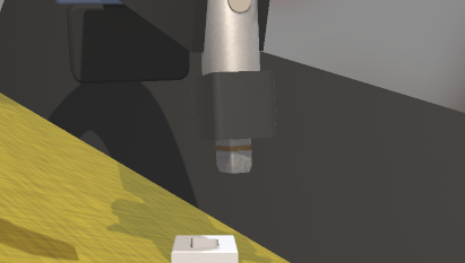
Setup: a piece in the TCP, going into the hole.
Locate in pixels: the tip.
[235, 171]
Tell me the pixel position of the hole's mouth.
[204, 242]
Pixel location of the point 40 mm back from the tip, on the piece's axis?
[228, 18]
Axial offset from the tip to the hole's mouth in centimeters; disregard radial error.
1.71 cm
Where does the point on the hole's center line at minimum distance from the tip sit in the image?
[204, 175]
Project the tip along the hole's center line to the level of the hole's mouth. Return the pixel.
[235, 234]
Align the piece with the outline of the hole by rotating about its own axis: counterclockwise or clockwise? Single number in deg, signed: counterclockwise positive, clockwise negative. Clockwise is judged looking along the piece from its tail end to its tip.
-16.2
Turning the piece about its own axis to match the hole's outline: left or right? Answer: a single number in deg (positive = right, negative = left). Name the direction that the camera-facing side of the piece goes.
-16.2
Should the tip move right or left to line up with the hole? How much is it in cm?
left, 0.79 cm
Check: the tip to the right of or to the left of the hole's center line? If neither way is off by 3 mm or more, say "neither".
right
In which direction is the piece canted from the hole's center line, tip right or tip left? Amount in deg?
right, 3.0°
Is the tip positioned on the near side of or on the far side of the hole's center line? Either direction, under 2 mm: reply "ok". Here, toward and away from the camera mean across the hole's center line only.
far side
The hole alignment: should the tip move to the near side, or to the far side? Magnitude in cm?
near side, 1.11 cm
